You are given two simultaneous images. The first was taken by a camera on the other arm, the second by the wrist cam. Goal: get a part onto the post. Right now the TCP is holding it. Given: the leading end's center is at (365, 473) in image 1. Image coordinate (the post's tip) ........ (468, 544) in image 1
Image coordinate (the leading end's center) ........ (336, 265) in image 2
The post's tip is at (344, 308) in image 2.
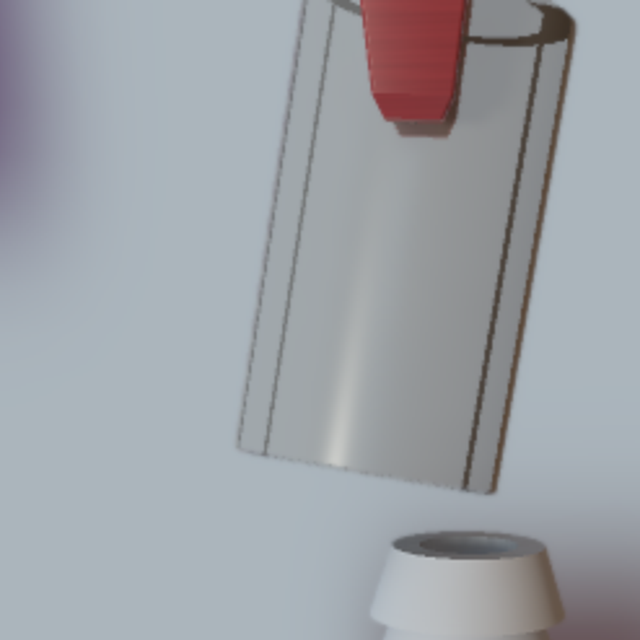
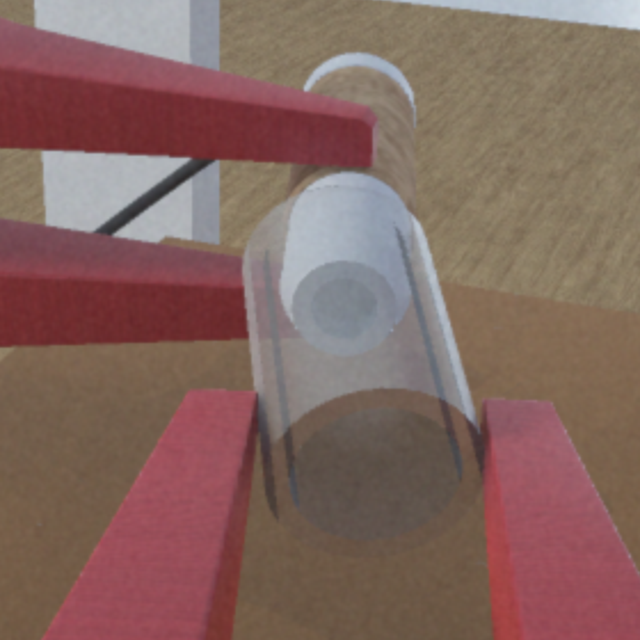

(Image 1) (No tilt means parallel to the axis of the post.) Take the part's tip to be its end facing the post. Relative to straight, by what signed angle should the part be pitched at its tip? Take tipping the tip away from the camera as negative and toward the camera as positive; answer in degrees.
-8°
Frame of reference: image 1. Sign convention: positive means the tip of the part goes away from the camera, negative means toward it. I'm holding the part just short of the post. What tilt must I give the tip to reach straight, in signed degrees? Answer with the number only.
8
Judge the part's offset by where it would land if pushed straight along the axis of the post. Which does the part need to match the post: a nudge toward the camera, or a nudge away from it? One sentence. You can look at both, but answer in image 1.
It needs a nudge away from the camera.
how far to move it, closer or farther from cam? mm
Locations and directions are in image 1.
farther, 0.7 mm
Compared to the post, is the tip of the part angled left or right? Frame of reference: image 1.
Left.
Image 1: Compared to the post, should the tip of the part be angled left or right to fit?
Right.
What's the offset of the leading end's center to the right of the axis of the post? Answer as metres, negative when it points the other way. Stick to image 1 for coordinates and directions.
-0.0087
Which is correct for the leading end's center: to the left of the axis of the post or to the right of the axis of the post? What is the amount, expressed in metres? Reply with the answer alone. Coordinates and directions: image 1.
0.0087 m left
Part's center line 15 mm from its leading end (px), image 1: (395, 290)
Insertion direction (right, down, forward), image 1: [-0.02, 0.96, 0.29]
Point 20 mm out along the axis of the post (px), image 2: (339, 387)
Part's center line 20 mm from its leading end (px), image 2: (355, 367)
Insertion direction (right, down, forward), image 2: [0.00, -0.46, 0.89]
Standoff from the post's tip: 0.0061 m
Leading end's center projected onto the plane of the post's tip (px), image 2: (337, 244)
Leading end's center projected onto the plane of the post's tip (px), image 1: (365, 545)
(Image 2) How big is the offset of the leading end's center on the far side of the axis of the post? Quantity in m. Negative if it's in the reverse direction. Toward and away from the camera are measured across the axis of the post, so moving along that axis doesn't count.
-0.0086
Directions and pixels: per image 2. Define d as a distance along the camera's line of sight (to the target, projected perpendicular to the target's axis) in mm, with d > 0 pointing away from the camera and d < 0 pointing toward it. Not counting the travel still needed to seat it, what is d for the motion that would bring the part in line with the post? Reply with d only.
8.6
